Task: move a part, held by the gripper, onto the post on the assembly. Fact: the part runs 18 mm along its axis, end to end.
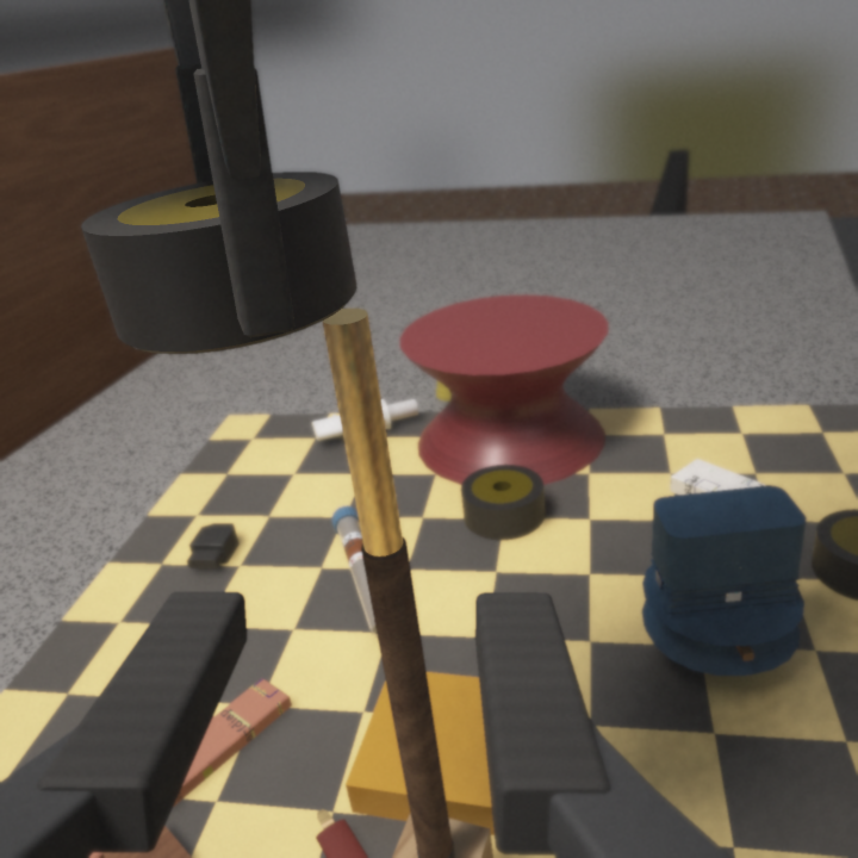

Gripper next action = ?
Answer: Move the part 17.6 mm right and 4.6 mm farther from the camera. Then guide it straight on.
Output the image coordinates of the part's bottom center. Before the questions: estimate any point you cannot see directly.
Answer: (240, 308)
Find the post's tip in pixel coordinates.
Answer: (344, 316)
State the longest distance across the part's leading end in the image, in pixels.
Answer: 244 px
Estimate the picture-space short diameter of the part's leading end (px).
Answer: 71 px
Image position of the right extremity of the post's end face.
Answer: (367, 312)
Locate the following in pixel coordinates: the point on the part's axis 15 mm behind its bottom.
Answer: (218, 220)
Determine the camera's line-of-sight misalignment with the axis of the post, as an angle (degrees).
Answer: 70.5°
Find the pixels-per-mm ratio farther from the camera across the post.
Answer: 1.9
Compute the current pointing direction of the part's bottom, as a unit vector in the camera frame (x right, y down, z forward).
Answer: [0.13, 0.88, 0.46]
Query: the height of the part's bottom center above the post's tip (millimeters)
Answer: 6.3 mm
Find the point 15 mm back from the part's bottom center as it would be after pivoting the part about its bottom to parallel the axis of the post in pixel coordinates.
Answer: (219, 220)
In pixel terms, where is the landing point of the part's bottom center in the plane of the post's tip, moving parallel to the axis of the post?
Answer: (248, 342)
